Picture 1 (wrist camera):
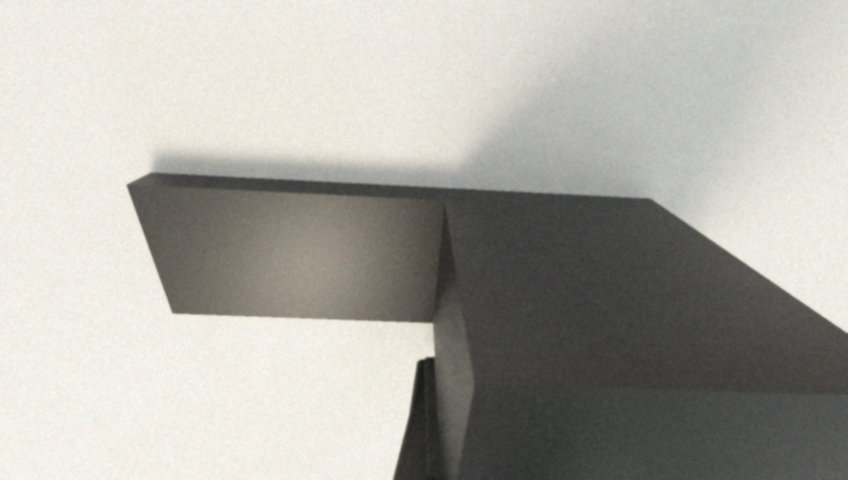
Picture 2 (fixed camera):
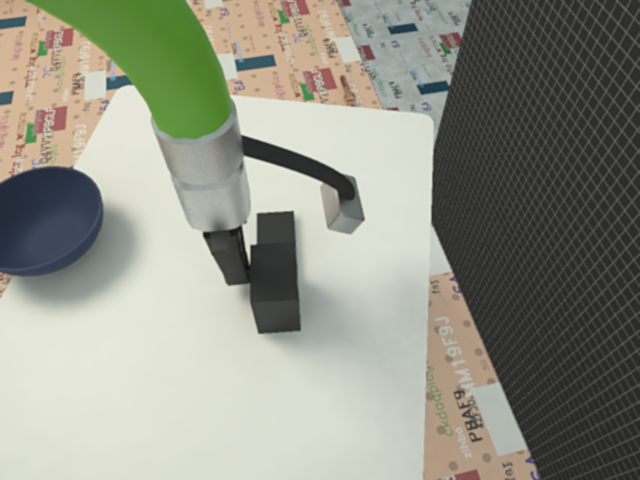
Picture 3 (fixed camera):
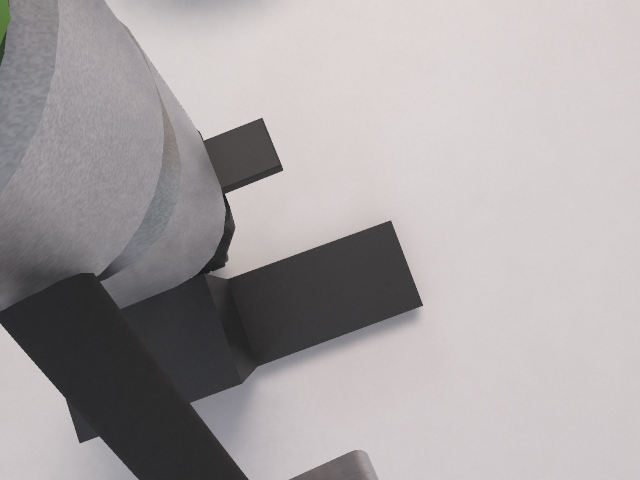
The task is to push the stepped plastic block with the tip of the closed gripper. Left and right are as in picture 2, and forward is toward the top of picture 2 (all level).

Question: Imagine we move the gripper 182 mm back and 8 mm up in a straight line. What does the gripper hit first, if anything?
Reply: Nothing
